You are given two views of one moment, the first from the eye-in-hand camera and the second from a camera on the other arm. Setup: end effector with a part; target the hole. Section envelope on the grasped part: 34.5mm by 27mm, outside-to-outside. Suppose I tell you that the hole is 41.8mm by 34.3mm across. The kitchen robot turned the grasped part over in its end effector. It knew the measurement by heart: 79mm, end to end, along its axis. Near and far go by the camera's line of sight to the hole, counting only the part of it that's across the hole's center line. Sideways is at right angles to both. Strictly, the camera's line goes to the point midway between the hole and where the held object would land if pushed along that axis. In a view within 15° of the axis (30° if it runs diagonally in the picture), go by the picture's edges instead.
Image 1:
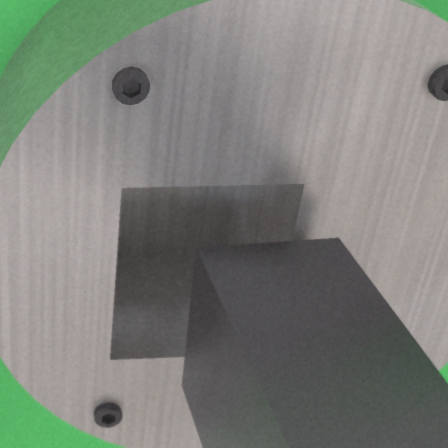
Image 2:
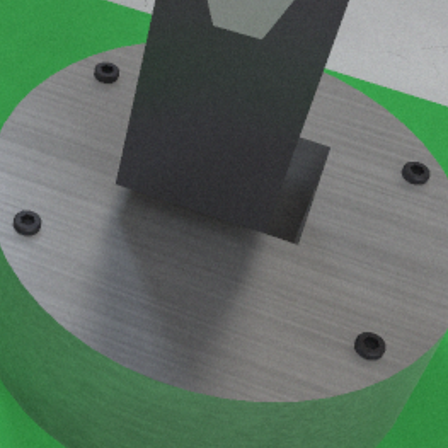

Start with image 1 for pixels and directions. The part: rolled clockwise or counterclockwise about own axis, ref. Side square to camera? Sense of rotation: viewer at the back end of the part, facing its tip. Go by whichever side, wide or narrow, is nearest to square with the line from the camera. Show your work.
Across its tip, its midline runs from [192, 317] to [316, 307]
Square to the camera, that would run from [196, 339] to [314, 284]
So it's rolled about 27° clockwise
=> clockwise

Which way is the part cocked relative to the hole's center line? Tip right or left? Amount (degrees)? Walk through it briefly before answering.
Tip at [254, 312]
30 mm back along its center line: [313, 428]
If it were straight, that would be at [307, 428]
The difference has a component of 6.2 px right
At about 6.21 px/mm, that's 6.2 / 6.21 = 1.0 mm
Its back end leans asin(1.0 / 30) = 2° that way, so its tip points left
=> 2 degrees left

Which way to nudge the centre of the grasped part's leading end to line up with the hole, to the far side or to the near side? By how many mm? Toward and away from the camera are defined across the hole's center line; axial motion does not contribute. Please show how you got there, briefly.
Image 1: tip at [254, 312], hole at [201, 277]
Image 2: tip at [203, 169], hole at [228, 165]
Let g be the gap along the axis, d the offset away from image 1's camera, and s the offset to the right in image 1
s ≈ 7.1 mm
In image 1 it looks 9.9 mm out along the axis: 0.63 g + 0.77 d - 0.03 s = 9.9
In image 2 it looks -2.5 mm out along the axis: 0.72 g - 0.26 d - 0.65 s = -2.5
Solving: g = 5.9 mm, d = 8.3 mm
=> 8.3 mm to the near side

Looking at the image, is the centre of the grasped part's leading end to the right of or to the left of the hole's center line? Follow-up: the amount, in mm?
7.1 mm right

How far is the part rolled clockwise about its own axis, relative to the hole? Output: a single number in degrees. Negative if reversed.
-1

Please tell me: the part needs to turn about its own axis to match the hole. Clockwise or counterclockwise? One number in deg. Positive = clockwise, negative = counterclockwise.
+1
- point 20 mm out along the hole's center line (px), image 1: [226, 345]
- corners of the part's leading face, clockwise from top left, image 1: [199, 247], [330, 238], [303, 368], [185, 378]
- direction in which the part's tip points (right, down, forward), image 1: [-0.12, -0.52, 0.84]
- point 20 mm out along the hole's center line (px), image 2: [247, 104]
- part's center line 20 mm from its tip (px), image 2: [221, 109]
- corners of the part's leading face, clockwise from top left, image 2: [151, 112], [285, 154], [260, 231], [119, 185]
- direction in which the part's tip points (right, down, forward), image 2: [-0.03, 0.65, 0.76]
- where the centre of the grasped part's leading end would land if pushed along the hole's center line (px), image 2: [198, 186]
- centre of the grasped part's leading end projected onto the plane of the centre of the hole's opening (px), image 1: [246, 293]
